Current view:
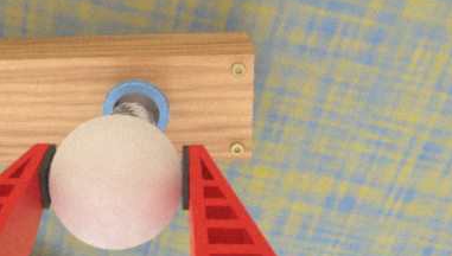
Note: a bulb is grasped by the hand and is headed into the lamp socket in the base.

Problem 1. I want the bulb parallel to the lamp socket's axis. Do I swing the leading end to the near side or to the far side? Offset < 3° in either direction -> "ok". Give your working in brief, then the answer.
If it were straight, the bulb would be seen about 27° from end-on
It's seen about 26° from end-on
Its rear end leans 27 - 26 = 1° to the near side, so its leading end points to the far side
So: ok
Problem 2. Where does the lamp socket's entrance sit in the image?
(135, 114)
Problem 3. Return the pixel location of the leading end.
(132, 123)
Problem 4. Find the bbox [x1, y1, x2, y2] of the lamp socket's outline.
[111, 92, 159, 135]
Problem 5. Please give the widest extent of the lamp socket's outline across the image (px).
48
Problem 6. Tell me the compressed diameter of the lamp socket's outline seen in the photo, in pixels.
43
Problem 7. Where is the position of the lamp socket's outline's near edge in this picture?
(139, 93)
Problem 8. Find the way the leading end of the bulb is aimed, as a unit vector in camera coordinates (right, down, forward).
[0.05, -0.38, 0.92]
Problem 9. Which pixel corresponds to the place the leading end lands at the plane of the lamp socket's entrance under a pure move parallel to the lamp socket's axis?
(133, 114)
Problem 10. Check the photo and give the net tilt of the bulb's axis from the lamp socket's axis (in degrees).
2
